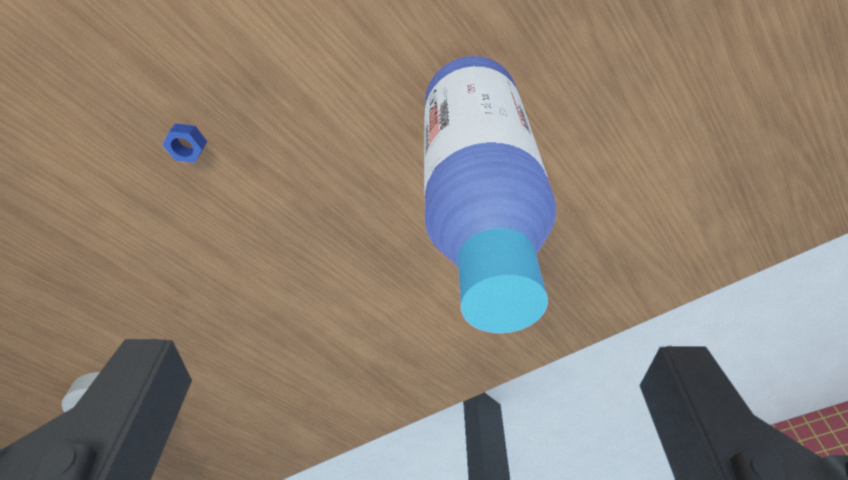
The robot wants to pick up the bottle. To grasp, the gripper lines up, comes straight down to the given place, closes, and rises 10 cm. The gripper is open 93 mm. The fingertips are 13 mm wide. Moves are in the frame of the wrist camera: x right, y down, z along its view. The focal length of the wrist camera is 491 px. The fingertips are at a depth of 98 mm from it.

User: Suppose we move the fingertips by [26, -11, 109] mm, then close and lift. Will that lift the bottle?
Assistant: No.

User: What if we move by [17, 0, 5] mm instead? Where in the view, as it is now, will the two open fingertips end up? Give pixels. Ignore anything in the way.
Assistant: [274, 354] and [717, 360]

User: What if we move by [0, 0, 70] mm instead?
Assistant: [284, 310] and [555, 313]

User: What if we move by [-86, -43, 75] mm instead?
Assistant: [43, 185] and [308, 189]
